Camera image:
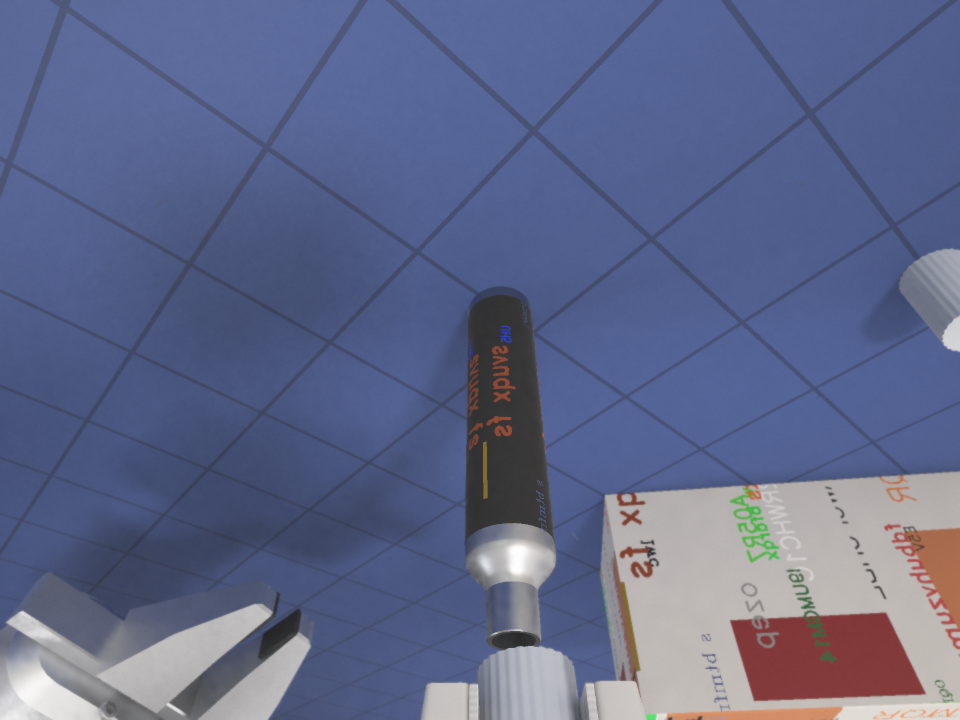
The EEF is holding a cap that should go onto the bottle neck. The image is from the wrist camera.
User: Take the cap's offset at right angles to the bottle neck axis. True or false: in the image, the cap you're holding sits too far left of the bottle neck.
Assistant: False

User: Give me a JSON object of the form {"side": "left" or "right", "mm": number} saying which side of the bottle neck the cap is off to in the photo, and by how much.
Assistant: {"side": "right", "mm": 1.9}

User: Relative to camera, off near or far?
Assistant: Far

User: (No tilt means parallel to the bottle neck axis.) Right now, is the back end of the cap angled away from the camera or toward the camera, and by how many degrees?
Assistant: Toward the camera, 9 degrees

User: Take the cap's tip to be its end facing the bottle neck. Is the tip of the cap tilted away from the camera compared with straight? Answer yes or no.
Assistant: yes

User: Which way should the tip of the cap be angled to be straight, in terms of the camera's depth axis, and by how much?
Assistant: Toward the camera, 9°
